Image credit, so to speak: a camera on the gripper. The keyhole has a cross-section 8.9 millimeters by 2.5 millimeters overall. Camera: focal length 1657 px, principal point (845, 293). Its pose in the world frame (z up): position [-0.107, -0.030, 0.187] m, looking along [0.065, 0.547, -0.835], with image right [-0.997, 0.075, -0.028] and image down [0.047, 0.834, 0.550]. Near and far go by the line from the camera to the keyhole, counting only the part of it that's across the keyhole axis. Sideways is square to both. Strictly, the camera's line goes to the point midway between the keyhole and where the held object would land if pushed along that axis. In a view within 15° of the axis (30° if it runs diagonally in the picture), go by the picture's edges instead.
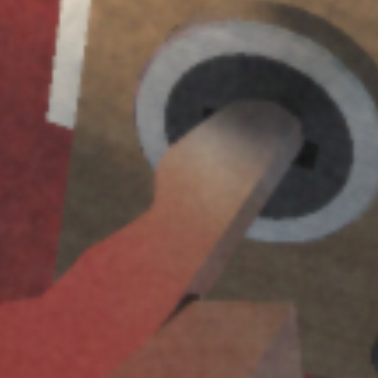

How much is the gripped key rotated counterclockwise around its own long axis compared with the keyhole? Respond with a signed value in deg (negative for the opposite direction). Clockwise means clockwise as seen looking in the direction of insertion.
18

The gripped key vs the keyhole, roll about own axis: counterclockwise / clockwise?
counterclockwise

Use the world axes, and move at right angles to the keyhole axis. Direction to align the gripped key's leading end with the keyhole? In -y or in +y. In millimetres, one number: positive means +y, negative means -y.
2.3

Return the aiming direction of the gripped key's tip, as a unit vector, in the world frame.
[0.03, 0.04, -1.00]

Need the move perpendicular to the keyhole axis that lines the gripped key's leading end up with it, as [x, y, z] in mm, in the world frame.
[0.5, 2.3, 0.0]

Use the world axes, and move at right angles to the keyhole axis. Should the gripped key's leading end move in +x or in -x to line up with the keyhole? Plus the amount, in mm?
0.5 mm +x

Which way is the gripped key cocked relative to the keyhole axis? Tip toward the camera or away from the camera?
away

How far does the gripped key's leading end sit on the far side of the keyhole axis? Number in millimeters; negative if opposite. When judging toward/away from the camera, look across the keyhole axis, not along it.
-2.0
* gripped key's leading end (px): (256, 113)
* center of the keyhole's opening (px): (259, 138)
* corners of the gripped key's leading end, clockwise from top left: (238, 99), (271, 100), (275, 126), (242, 125)
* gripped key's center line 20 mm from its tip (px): (162, 241)
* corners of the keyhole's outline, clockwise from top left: (204, 106), (319, 144), (313, 170), (199, 133)
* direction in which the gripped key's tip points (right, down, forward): [0.00, -0.52, 0.86]

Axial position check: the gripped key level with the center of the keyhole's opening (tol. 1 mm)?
yes
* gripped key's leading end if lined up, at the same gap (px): (258, 140)
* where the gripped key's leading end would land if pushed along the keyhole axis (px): (257, 111)
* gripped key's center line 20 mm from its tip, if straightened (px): (158, 252)
